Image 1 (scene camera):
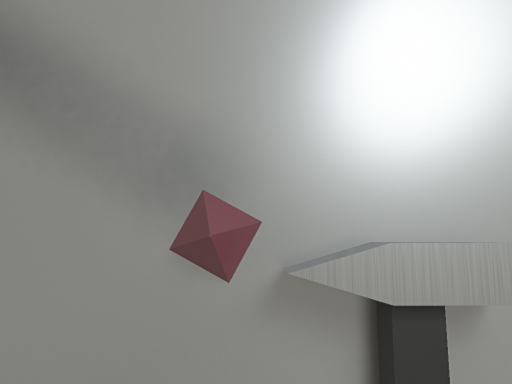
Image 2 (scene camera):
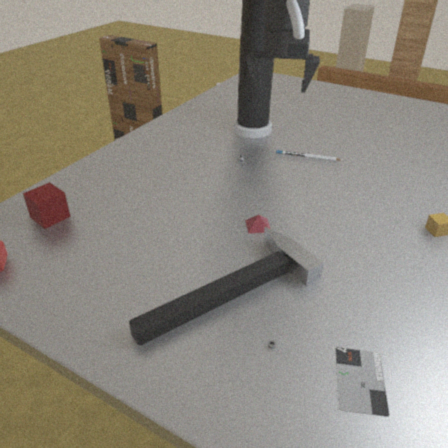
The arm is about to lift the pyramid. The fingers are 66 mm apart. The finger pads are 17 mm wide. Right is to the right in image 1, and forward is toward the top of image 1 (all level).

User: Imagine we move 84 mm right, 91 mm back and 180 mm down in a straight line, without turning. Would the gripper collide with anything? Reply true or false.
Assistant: false
